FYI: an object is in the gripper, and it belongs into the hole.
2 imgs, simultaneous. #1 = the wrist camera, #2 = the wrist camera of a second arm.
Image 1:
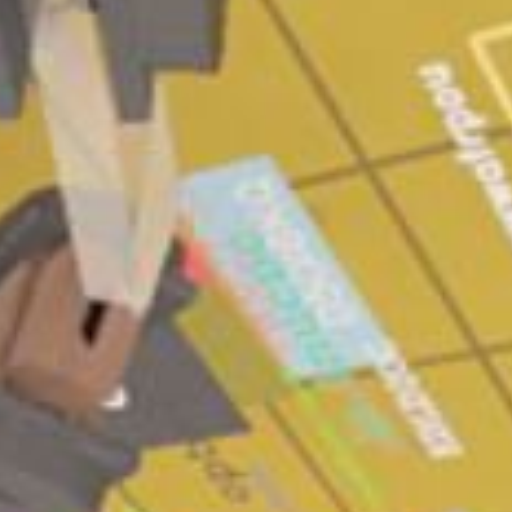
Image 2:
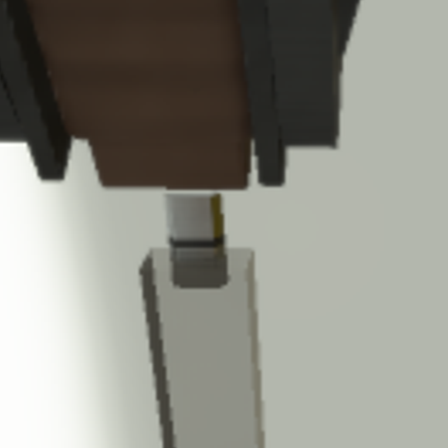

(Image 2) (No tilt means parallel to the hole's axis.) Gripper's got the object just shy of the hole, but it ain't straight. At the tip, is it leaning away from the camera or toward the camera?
Away
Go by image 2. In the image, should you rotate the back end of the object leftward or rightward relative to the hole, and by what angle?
Rightward, 5°
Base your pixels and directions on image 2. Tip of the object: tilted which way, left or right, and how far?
5° to the right
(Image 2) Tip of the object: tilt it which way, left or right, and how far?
5° to the left
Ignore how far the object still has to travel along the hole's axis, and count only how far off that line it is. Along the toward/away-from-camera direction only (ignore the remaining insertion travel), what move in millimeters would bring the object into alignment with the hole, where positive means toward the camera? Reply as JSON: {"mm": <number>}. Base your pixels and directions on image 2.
{"mm": 1}
